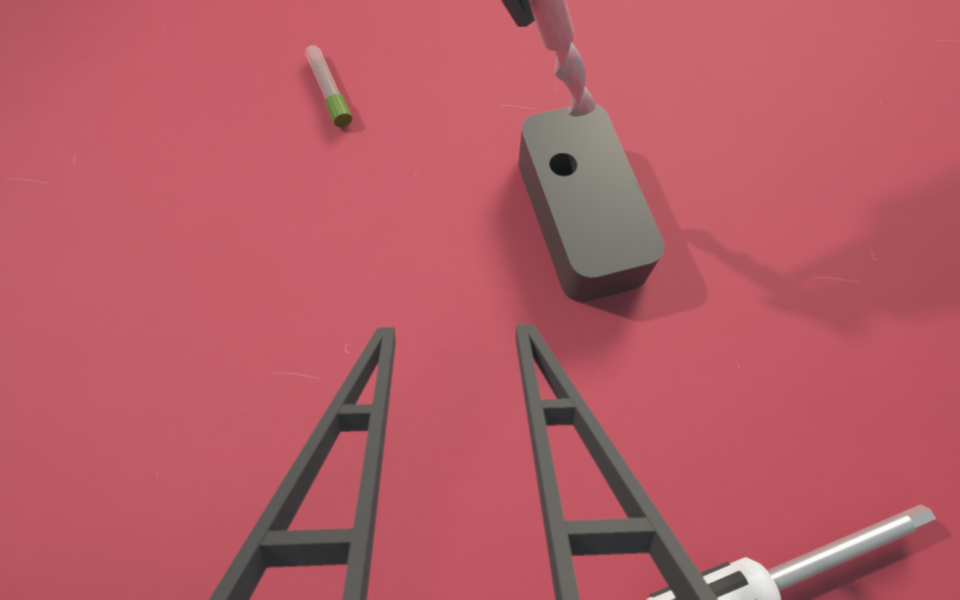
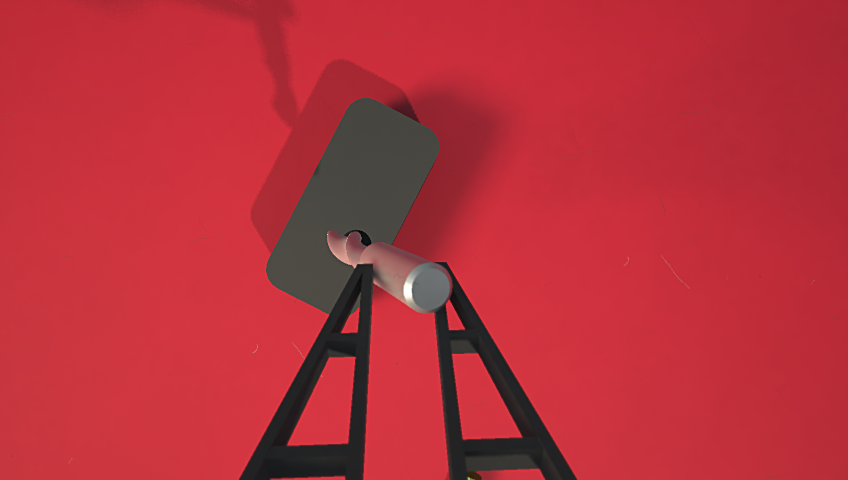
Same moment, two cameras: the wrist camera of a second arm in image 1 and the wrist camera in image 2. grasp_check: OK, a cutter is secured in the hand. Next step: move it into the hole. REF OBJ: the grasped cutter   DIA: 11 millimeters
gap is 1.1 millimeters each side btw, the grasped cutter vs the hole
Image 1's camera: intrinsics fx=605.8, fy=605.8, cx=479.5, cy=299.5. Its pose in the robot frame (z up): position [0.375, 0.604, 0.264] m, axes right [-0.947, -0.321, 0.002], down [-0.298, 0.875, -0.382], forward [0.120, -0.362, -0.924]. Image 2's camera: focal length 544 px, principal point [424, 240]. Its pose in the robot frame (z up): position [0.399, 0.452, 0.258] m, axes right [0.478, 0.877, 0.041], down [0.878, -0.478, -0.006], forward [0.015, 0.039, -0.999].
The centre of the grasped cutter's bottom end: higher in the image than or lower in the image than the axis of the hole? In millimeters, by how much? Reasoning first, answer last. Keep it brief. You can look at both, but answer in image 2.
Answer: Leading end at [339, 241], hole at [356, 245]
Gap along the axis ≈ 36.7 mm
Pushed straight in, it lands at [349, 241]
Its miss has a component of 3.7 px up in the image
Scale that way ≈ 2.38 px/mm
Offset = 3.7 / 2.38 = 1.6 mm
Final answer: 1.6 mm higher
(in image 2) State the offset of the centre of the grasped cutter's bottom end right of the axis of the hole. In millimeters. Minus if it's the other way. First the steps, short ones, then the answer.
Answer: Leading end at [339, 241], hole at [356, 245]
Gap along the axis ≈ 36.7 mm
Pushed straight in, it lands at [349, 241]
Its miss has a component of 6.3 px left
Scale that way ≈ 2.39 px/mm
Offset = 6.3 / 2.39 = 2.6 mm
Final answer: -2.6
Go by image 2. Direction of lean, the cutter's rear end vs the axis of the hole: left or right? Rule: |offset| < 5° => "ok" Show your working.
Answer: Leading end at [339, 241]
50 mm back along its center line: [381, 263]
If it were straight, that would be at [318, 240]
The difference has a component of 62.6 px right
At about 3.79 px/mm, that's 62.6 / 3.79 = 16.5 mm
Its rear end leans asin(16.5 / 50) = 19° that way, so its leading end points left
Final answer: Right
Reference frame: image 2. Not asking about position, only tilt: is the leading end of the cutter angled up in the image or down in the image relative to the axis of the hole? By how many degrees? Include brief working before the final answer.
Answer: Leading end at [339, 241]
50 mm back along its center line: [381, 263]
If it were straight, that would be at [318, 240]
The difference has a component of 23.1 px down in the image
At about 3.77 px/mm, that's 23.1 / 3.77 = 6.1 mm
Its rear end leans asin(6.1 / 50) = 7° that way, so its leading end points up in the image
Final answer: 7° up
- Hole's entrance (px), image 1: [563, 164]
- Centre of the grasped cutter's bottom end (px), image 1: [582, 110]
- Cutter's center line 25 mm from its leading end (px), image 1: [570, 75]
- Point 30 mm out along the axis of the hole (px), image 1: [572, 122]
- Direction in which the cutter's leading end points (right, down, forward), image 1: [0.32, 0.23, 0.92]
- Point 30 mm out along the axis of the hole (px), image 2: [349, 245]
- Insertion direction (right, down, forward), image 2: [-0.04, 0.01, 1.00]
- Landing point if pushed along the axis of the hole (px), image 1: [569, 163]
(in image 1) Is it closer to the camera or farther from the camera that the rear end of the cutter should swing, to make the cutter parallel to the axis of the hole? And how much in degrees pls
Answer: 13° farther
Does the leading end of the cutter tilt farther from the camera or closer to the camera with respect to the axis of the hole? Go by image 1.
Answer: Farther
